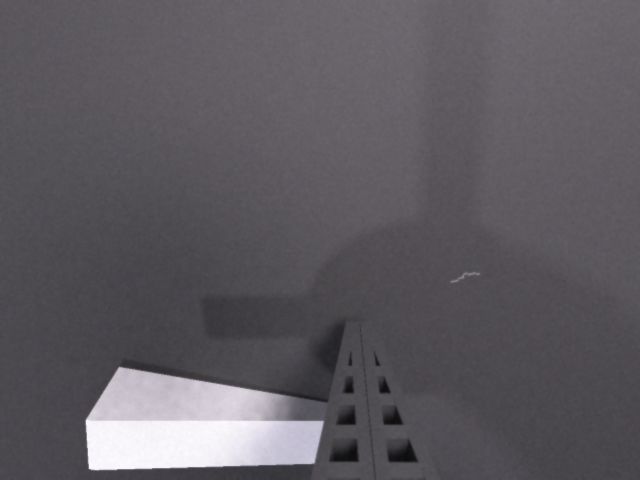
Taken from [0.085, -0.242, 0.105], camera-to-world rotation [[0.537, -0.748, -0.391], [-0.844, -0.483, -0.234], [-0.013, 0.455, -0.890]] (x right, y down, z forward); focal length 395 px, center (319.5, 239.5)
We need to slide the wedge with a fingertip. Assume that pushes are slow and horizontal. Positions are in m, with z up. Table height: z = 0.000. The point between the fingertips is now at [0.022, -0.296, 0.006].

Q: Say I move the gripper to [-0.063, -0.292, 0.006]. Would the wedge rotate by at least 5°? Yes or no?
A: Yes

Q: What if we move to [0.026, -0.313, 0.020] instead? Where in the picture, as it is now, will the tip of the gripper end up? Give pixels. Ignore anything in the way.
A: [420, 376]
